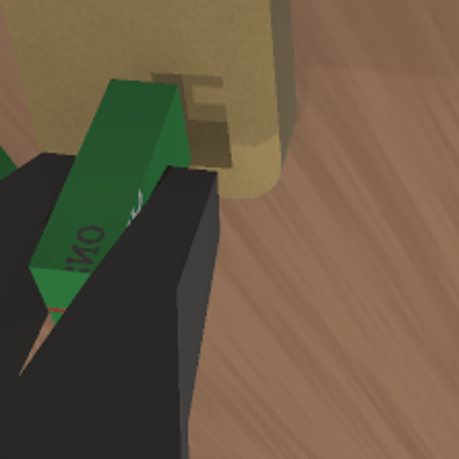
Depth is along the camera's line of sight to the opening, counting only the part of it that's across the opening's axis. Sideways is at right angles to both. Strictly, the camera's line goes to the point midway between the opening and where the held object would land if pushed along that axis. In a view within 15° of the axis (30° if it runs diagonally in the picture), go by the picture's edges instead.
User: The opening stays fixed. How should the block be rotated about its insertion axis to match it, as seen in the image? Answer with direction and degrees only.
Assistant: counterclockwise 3.0 degrees
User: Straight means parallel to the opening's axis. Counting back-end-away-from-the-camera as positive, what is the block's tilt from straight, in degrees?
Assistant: 9.9 degrees
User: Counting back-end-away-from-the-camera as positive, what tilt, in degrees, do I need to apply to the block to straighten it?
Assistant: -9.9 degrees
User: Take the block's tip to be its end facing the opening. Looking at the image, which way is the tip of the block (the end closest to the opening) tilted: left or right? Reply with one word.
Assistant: left
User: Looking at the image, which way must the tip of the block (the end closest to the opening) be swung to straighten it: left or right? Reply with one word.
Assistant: right
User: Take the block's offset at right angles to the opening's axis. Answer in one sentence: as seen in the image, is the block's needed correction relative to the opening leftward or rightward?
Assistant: Its needed correction is rightward.
